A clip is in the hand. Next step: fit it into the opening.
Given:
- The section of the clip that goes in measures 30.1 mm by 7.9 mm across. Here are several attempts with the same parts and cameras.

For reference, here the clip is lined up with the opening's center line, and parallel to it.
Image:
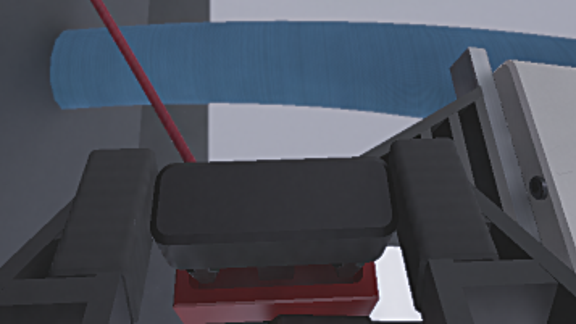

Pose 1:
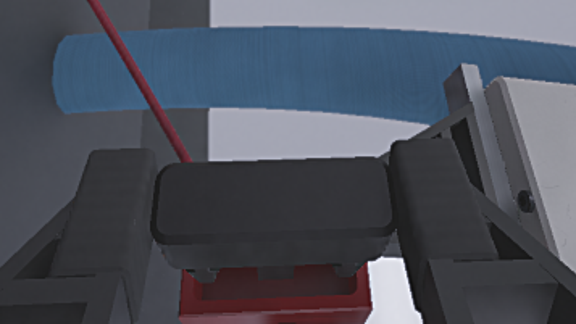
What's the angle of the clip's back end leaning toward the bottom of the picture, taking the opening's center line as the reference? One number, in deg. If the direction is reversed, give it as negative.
0
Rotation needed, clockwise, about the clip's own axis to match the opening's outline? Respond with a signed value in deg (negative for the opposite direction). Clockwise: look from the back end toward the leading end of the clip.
0
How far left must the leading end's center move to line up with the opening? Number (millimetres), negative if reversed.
0.1

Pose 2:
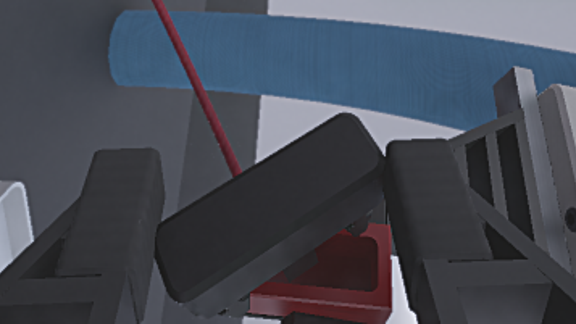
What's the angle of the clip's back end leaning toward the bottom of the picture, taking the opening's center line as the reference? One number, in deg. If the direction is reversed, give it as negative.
1
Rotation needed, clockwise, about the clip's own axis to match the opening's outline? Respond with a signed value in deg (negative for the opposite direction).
35
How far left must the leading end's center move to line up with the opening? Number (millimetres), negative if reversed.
0.1

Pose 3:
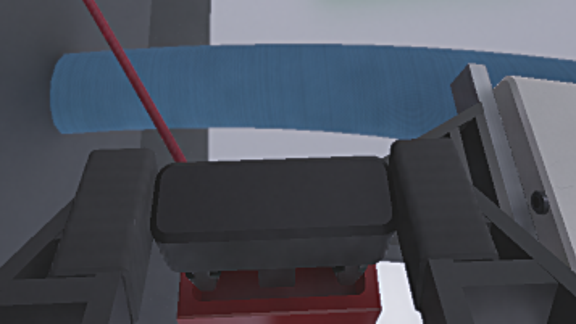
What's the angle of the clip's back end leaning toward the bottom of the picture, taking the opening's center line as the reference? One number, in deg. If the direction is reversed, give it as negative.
0
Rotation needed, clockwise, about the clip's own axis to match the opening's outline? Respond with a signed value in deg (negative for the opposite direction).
0
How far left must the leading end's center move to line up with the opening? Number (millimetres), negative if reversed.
-0.4

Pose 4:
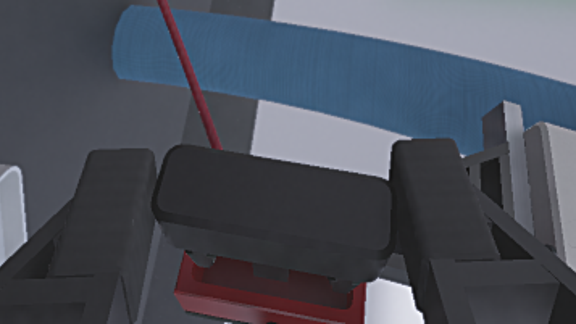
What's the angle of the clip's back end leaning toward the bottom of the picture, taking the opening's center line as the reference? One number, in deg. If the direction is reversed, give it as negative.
0
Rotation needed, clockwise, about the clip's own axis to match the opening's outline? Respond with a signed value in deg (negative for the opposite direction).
0
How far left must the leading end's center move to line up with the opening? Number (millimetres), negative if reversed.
0.3

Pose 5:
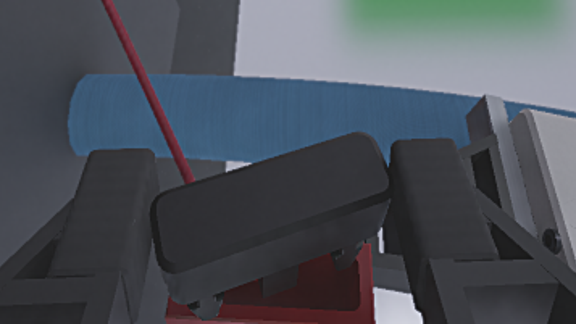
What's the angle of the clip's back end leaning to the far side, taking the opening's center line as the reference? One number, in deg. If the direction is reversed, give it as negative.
-2
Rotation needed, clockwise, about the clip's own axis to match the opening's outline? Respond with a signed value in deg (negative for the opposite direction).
21
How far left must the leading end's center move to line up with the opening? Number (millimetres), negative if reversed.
0.1

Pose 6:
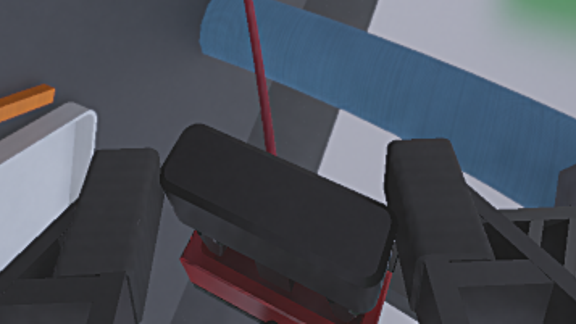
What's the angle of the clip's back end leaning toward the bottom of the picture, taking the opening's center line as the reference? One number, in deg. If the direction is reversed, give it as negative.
-2
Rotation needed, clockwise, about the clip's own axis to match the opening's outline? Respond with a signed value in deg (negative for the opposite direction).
-1
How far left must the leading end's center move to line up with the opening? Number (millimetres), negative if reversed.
0.0

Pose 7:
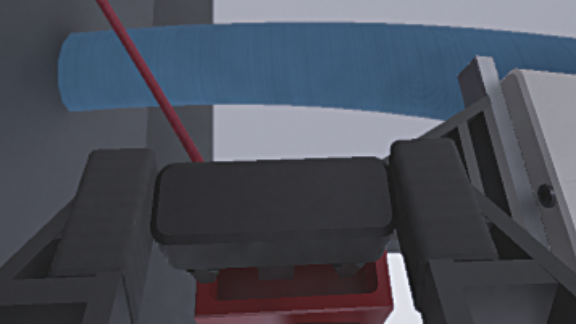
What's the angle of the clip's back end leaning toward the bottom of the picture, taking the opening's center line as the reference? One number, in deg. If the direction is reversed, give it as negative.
0
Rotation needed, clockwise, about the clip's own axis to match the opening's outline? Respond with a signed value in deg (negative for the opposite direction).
0
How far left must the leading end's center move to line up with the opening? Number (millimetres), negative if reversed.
-3.1
